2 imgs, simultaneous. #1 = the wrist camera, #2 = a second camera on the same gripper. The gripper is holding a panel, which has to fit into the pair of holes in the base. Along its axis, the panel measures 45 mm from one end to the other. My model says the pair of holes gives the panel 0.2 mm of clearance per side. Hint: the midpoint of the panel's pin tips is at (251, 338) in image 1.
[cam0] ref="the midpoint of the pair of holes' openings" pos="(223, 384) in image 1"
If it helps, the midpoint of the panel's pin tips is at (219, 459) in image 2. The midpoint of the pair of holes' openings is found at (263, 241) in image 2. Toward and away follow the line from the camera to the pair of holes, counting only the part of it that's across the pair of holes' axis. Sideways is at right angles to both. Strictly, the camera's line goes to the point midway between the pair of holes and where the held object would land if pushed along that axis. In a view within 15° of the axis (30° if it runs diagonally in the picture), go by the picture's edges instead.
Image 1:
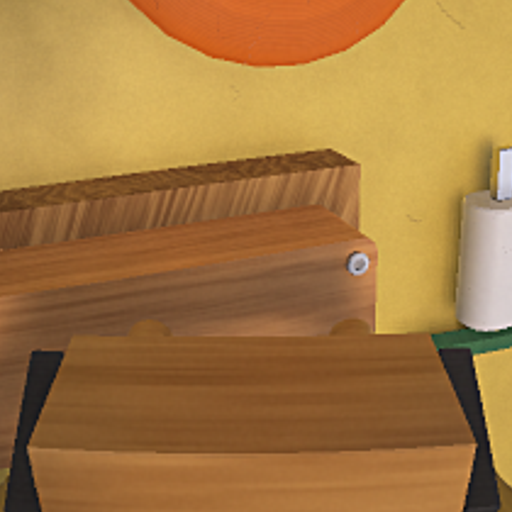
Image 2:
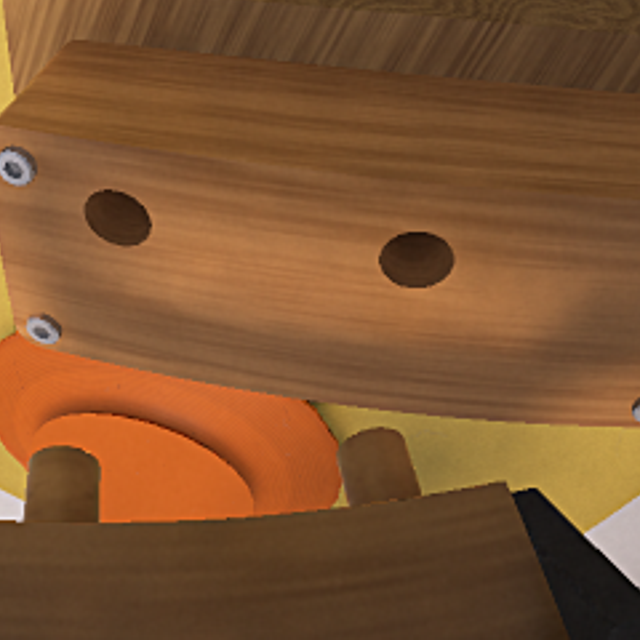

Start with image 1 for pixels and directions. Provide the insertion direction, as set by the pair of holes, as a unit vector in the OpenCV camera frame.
[-0.33, -0.28, 0.90]
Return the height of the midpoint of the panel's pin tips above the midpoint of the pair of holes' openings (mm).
19
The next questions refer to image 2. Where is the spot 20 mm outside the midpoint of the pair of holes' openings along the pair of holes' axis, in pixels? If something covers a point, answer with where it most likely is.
(225, 359)
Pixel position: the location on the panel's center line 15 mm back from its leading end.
(231, 560)
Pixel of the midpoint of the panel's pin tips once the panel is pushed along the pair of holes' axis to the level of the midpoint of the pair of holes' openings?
(252, 354)
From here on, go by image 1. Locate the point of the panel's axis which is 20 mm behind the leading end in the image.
(251, 399)
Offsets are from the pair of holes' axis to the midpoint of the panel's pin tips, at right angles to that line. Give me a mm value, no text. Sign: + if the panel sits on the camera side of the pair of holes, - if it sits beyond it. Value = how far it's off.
19
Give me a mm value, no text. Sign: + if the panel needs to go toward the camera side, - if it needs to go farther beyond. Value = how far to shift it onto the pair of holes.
-19
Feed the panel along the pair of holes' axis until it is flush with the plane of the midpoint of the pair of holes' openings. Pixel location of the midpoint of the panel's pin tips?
(221, 299)
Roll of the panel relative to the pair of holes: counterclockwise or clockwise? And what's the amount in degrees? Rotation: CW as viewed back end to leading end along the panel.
1° clockwise
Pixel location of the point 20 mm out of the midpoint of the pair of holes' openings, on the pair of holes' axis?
(253, 433)
